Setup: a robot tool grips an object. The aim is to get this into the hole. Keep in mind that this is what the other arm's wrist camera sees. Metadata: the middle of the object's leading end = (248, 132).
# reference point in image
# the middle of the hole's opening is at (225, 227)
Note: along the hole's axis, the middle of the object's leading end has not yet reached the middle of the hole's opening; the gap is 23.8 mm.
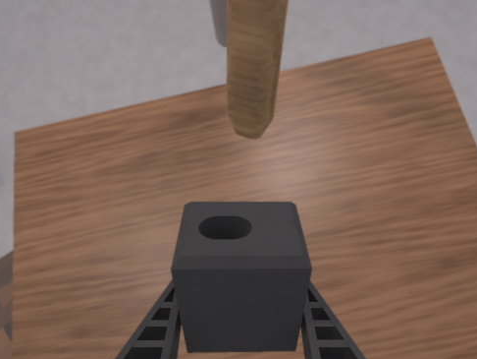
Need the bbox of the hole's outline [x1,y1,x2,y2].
[198, 215, 251, 239]
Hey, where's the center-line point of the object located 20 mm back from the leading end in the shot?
(256, 14)
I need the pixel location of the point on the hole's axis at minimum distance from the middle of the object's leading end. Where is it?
(221, 132)
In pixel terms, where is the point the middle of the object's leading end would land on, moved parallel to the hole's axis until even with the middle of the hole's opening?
(247, 226)
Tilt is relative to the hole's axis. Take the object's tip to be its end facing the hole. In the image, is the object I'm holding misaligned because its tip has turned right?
No
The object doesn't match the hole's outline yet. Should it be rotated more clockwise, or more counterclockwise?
It should be rotated more counterclockwise.
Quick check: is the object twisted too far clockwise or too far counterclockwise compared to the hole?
clockwise
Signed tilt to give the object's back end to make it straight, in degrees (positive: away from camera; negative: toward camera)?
+8°
